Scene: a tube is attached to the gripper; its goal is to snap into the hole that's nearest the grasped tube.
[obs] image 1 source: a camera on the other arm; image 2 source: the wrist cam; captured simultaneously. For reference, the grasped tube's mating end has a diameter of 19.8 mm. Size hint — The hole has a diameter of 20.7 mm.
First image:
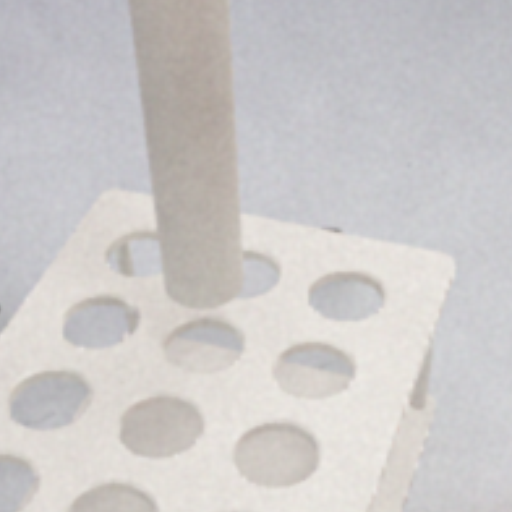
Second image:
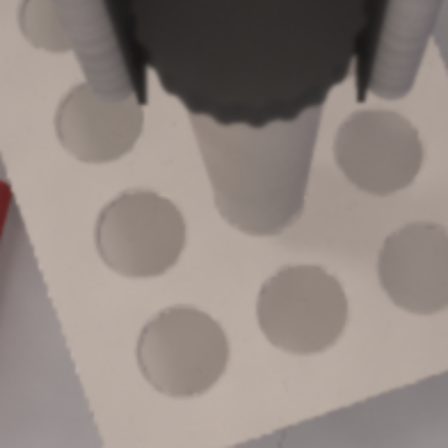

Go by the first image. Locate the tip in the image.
(204, 285)
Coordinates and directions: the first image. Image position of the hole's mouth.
(203, 343)
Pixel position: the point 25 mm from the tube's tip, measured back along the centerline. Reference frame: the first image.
(196, 199)
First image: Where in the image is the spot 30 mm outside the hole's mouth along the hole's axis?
(194, 249)
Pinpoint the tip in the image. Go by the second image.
(259, 186)
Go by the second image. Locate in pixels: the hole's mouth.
(261, 189)
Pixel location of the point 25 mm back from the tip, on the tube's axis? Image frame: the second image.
(258, 165)
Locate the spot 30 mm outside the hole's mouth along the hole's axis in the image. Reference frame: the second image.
(259, 167)
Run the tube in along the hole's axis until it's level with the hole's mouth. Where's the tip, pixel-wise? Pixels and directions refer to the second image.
(260, 198)
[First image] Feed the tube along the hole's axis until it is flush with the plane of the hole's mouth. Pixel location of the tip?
(209, 339)
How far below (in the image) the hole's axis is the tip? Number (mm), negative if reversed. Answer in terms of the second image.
2.1
